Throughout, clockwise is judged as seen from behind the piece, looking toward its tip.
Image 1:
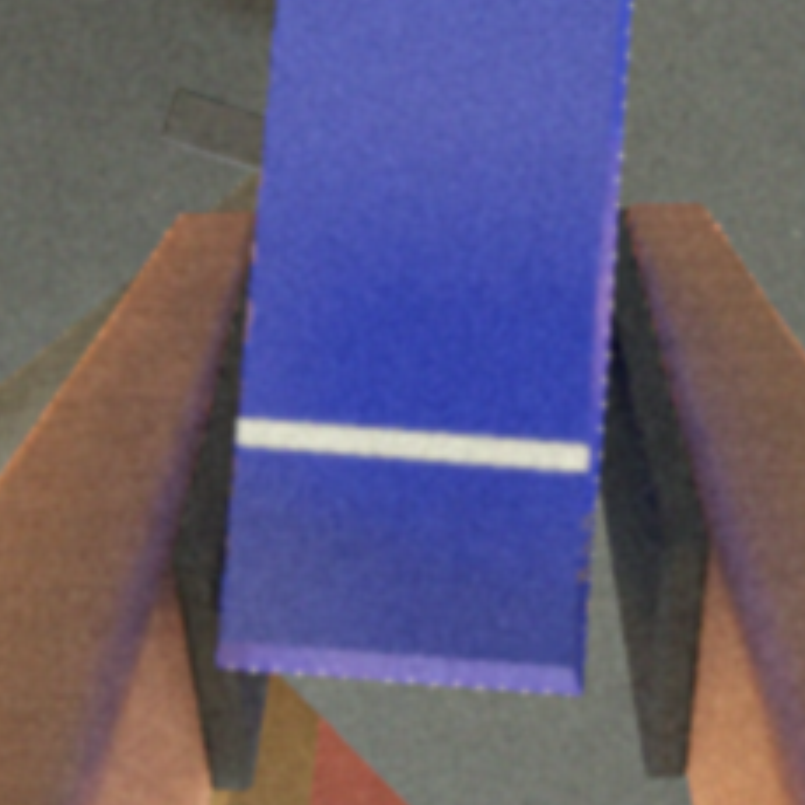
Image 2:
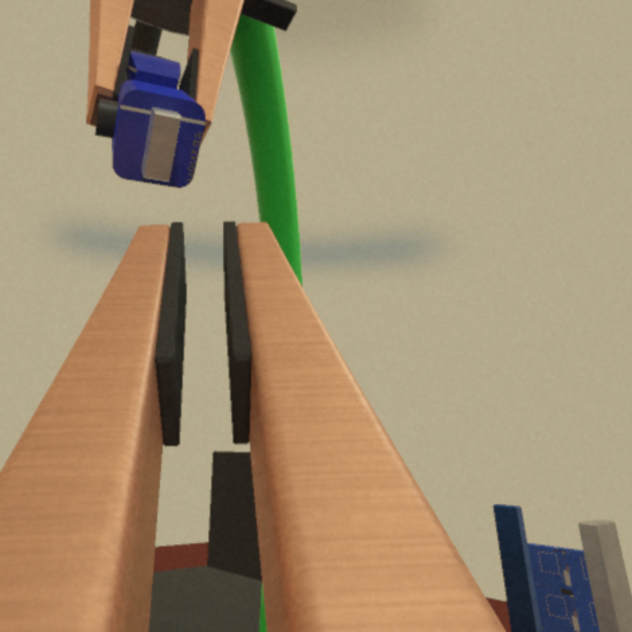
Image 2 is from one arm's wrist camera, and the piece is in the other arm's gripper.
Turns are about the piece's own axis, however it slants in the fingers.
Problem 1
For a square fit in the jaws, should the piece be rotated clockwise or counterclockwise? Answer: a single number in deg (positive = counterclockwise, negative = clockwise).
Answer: 6
